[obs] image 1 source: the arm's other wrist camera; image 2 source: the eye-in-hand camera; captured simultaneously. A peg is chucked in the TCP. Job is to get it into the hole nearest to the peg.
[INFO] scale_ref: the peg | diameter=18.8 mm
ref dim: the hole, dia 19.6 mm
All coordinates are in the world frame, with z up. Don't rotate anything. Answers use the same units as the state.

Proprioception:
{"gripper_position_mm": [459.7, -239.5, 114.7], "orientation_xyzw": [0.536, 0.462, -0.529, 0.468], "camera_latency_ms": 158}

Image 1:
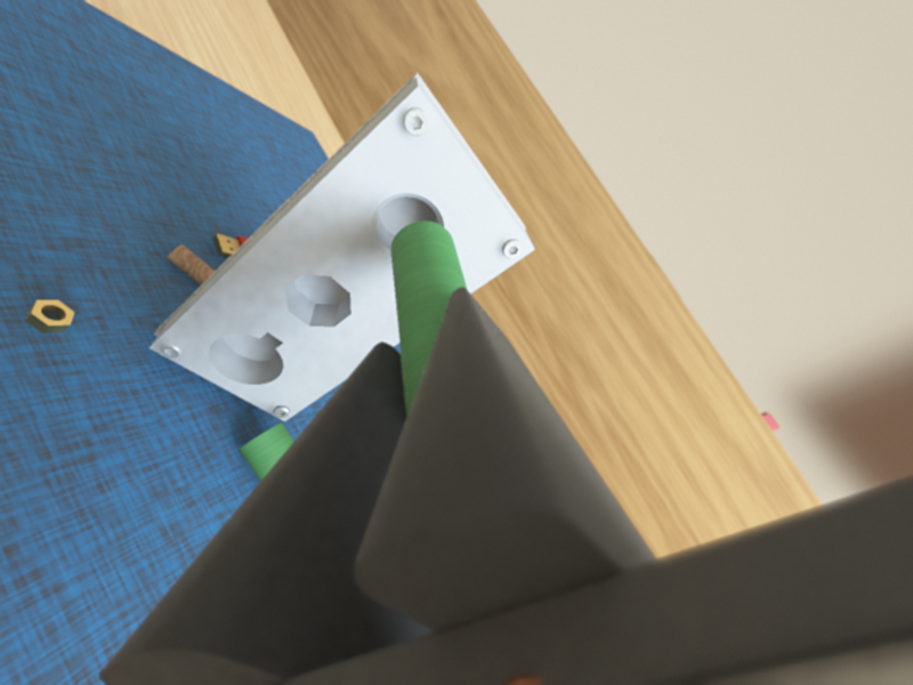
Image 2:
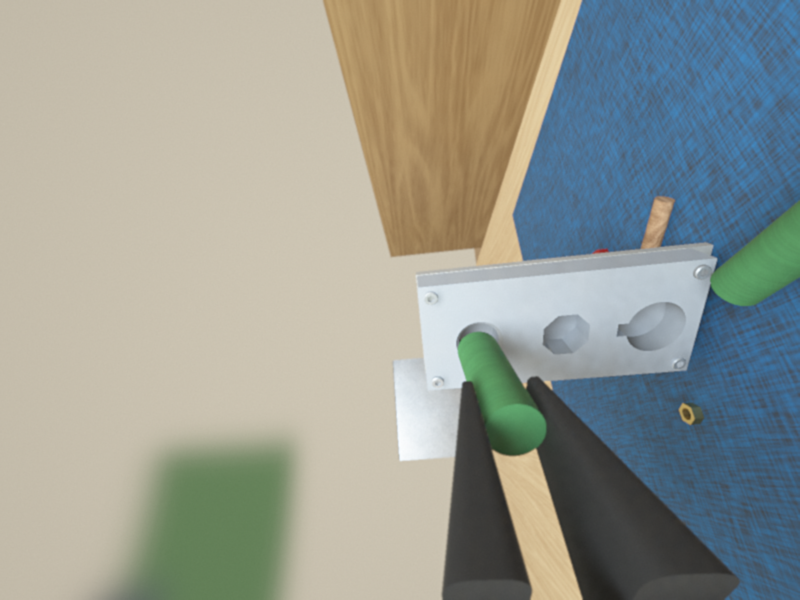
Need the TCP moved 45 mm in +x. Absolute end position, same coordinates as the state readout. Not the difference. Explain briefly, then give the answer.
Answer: Now at [459.7, -239.5, 114.7]
Move by [45.0, 0.0, 0.0]
x: 459.7 + 45.0 = 504.7
y: -239.5 + 0.0 = -239.5
z: 114.7 + 0.0 = 114.7
=> [504.7, -239.5, 114.7]
